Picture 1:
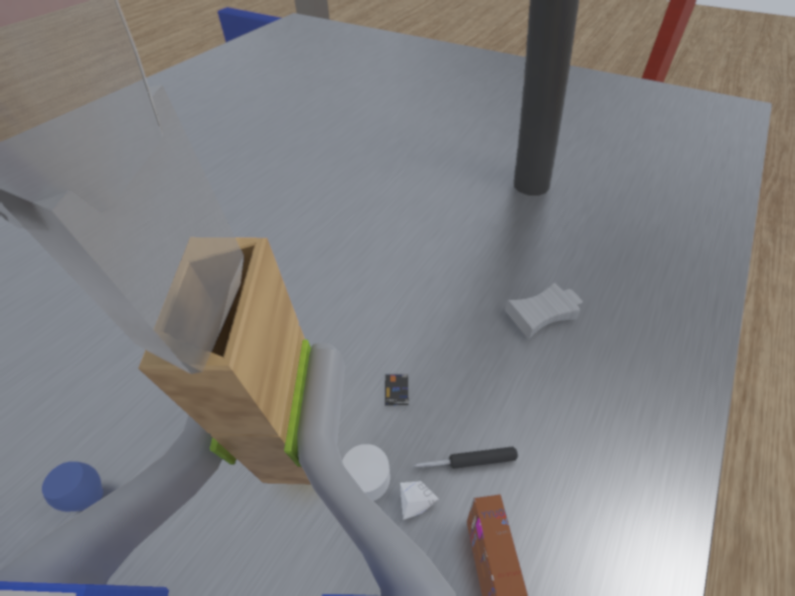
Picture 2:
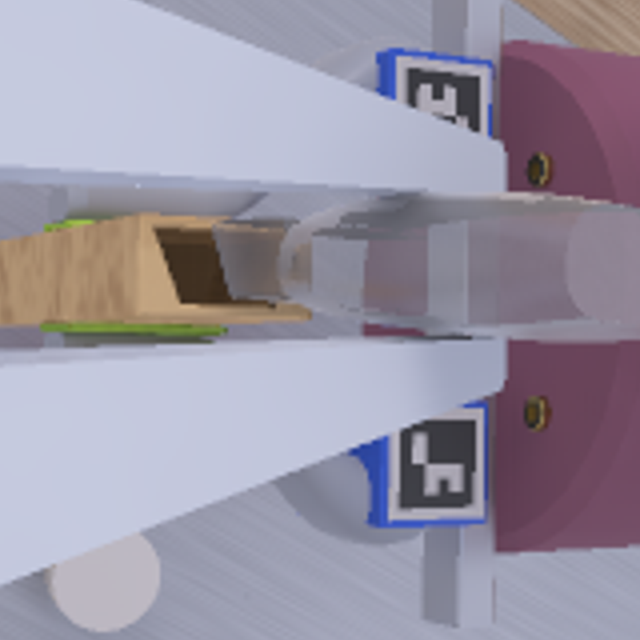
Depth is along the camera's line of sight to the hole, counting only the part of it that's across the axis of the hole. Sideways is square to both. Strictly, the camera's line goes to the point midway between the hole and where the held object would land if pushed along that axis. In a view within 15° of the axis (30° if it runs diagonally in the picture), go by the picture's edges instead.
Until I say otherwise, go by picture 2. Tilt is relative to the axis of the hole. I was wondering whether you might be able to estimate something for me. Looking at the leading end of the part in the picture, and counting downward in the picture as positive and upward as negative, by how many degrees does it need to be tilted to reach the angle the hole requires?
+2°
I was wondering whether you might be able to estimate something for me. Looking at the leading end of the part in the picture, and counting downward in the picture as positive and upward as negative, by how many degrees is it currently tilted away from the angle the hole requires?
-2°
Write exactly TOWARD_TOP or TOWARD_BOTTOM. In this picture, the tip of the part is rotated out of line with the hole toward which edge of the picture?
TOWARD_TOP
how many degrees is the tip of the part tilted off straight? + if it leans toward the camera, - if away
-4°
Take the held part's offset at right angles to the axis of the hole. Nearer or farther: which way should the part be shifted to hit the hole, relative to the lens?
Nearer
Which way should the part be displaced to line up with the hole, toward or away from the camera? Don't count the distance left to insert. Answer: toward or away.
toward
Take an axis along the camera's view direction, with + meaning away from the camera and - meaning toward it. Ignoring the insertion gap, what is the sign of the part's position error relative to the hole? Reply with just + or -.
+
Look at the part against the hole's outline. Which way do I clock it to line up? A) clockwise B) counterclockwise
B
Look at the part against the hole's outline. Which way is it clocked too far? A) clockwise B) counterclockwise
A
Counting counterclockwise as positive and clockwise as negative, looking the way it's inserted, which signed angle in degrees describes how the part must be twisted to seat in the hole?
4°
